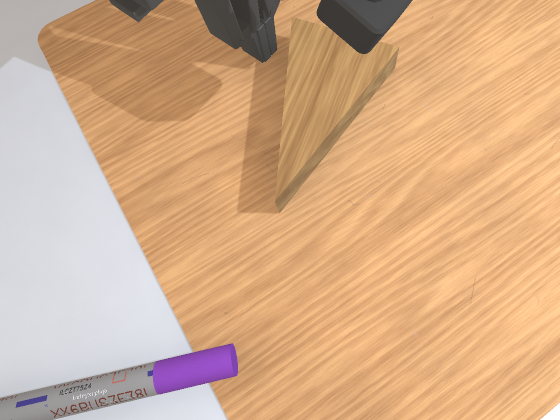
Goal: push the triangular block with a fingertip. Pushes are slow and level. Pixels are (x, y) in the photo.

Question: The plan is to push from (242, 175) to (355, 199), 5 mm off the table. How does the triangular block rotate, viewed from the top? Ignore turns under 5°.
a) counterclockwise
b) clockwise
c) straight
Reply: a
